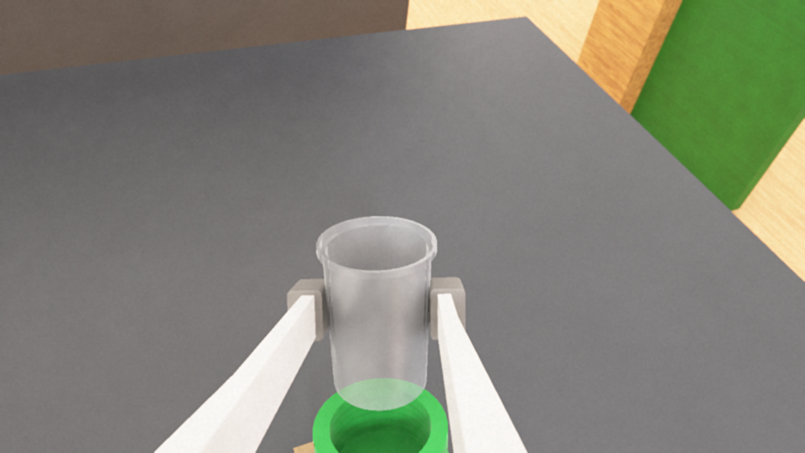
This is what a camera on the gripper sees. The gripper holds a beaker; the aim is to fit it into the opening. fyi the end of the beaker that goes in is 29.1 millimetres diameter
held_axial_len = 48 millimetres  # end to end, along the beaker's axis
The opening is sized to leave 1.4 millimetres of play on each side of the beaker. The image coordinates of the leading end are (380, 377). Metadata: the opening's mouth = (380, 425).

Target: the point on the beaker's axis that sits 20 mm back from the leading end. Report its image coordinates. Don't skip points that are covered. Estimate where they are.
(379, 325)
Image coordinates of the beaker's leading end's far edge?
(378, 348)
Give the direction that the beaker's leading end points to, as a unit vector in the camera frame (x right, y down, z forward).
[0.00, 0.90, 0.44]
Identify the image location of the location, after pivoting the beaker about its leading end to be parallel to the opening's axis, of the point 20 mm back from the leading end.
(377, 326)
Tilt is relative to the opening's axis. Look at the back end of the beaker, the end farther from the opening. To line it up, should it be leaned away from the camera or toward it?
Toward it
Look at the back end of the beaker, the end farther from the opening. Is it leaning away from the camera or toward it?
Away
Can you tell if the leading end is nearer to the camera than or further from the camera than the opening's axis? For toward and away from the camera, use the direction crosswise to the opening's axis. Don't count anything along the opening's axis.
further
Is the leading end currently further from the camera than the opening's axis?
yes
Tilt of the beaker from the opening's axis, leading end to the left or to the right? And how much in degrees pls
left, 1°
